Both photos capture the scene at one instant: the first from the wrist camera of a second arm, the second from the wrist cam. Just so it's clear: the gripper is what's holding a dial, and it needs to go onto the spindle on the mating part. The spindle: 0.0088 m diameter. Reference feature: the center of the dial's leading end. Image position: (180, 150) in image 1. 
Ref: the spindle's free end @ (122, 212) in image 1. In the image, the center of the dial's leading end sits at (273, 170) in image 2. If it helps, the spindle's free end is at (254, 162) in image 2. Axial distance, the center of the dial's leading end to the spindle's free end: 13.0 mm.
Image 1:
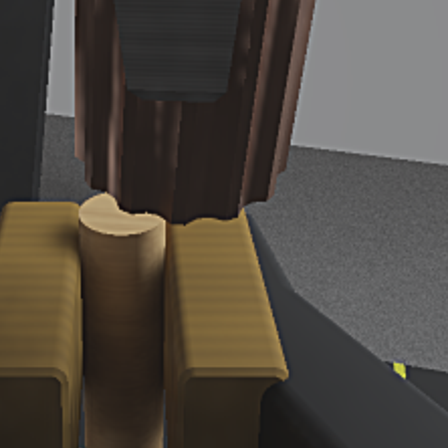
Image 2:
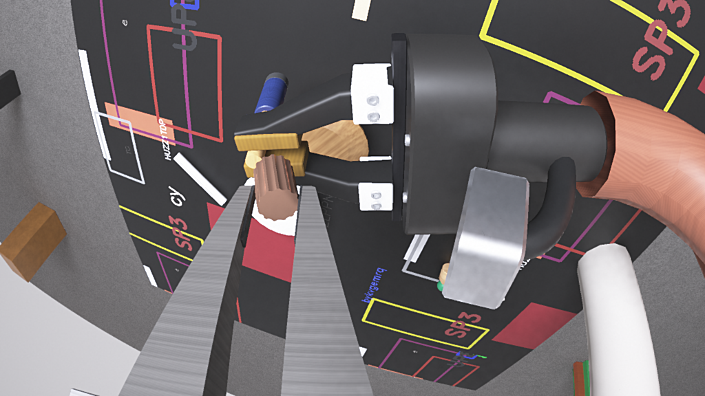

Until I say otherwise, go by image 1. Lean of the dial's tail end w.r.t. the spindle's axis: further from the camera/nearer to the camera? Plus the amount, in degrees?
nearer, 14°

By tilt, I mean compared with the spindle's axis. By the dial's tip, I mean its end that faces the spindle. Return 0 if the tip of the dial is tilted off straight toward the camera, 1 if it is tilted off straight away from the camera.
1

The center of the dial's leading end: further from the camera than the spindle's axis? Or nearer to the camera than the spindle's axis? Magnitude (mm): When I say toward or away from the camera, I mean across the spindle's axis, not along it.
nearer, 12.4 mm

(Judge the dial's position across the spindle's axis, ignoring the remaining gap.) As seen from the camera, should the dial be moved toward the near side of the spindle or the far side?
far
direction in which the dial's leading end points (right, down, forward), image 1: [-0.03, 0.81, 0.58]
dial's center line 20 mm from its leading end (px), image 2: (277, 200)
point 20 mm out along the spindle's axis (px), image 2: (246, 191)
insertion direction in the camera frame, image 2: [-0.02, -0.72, 0.69]
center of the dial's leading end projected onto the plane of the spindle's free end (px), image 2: (277, 152)
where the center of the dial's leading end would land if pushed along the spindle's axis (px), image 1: (177, 282)
